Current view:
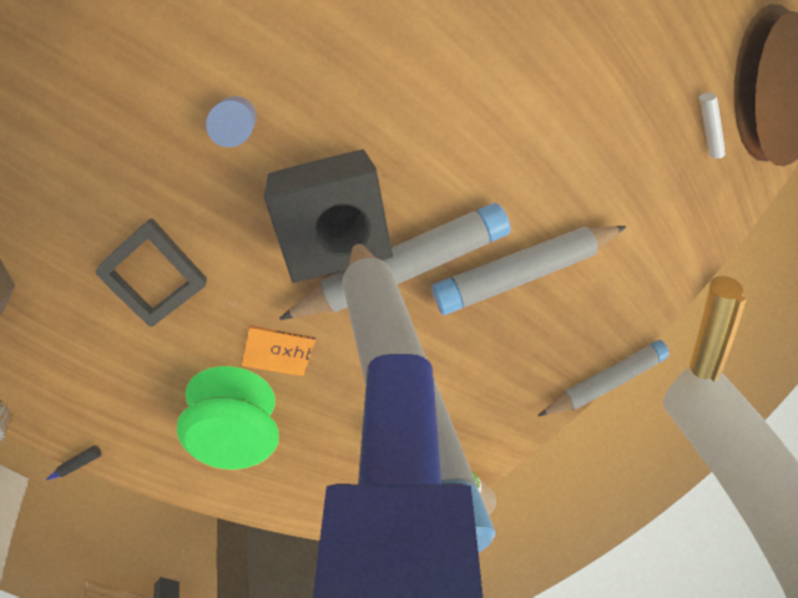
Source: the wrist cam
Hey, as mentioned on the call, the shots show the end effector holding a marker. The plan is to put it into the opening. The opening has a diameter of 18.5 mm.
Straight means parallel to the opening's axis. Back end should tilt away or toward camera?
toward
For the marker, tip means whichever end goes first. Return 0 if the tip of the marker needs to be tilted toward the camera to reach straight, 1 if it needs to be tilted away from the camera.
1
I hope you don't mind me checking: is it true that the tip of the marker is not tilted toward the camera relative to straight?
No
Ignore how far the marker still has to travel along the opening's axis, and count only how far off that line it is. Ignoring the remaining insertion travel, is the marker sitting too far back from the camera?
Yes.
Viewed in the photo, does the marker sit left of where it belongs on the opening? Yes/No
No
